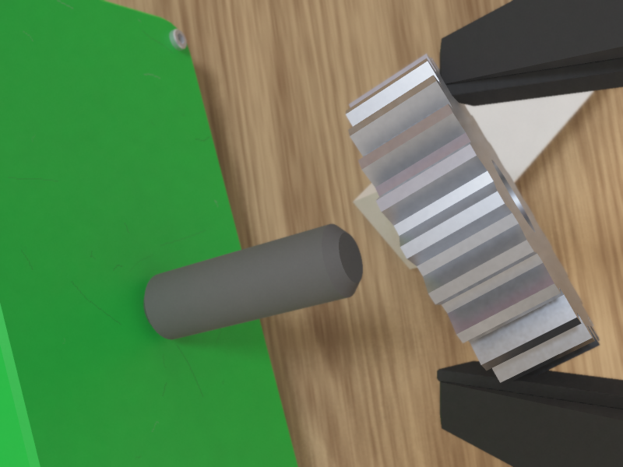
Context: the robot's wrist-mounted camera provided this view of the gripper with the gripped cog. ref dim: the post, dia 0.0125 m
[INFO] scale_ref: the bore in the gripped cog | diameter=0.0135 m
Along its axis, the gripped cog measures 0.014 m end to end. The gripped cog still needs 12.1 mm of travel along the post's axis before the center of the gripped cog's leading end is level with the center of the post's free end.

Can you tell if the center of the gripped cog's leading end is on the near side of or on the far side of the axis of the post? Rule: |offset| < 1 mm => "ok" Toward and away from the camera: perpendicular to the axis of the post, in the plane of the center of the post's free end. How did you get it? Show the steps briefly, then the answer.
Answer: Leading end at (434, 240), post at (351, 257)
Gap along the axis ≈ 12.1 mm
Pushed straight on, it lands at (369, 257)
Its miss has a component of 17.6 px to the far side
Scale that way ≈ 2.33 px/mm
Offset = 17.6 / 2.33 = 7.6 mm
Final answer: far side
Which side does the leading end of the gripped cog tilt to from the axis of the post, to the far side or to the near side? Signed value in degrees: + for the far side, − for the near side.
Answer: -7
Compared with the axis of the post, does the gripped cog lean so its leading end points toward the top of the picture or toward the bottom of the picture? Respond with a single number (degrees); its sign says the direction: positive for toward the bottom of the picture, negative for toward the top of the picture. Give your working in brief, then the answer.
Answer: Leading end at (434, 240)
10 mm back along its center line: (488, 209)
If it were straight, that would be at (493, 224)
The difference has a component of 15.9 px toward the top of the picture
At about 6.24 px/mm, that's 15.9 / 6.24 = 2.5 mm
Its rear end leans asin(2.5 / 10) = 14° that way, so its leading end points toward the bottom of the picture
Final answer: +14
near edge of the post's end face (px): (340, 260)
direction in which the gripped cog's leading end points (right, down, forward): [-0.82, 0.49, 0.30]
